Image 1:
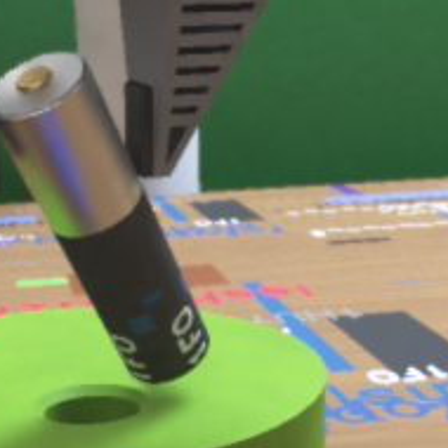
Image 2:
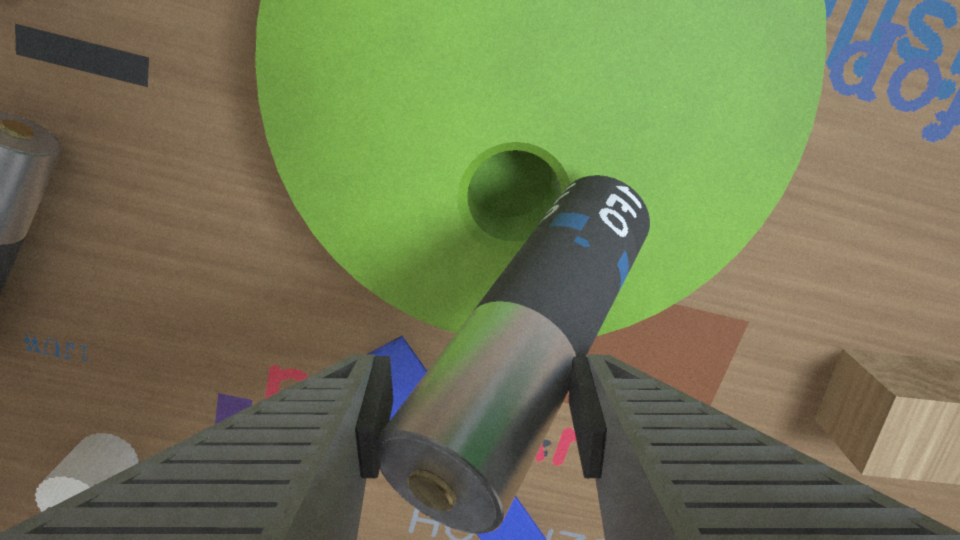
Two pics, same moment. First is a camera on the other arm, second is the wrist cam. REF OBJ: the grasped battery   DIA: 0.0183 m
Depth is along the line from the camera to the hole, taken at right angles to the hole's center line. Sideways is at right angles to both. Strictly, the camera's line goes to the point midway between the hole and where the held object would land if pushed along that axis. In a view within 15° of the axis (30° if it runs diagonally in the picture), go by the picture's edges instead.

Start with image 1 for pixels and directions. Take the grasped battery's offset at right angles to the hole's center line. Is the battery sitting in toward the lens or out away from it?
out

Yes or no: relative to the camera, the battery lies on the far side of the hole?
Yes

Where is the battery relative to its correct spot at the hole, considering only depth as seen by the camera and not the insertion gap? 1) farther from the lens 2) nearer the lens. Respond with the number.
1

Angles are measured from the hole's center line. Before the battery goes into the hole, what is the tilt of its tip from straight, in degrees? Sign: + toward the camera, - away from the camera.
-26°

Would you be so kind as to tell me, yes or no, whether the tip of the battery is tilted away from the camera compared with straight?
Yes

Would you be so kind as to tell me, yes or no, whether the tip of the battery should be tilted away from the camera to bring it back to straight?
No

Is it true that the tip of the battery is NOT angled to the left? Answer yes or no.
yes

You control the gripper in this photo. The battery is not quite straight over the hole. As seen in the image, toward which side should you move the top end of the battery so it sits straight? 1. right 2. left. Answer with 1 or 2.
1

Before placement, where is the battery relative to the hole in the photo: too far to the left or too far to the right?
It's too far to the right.
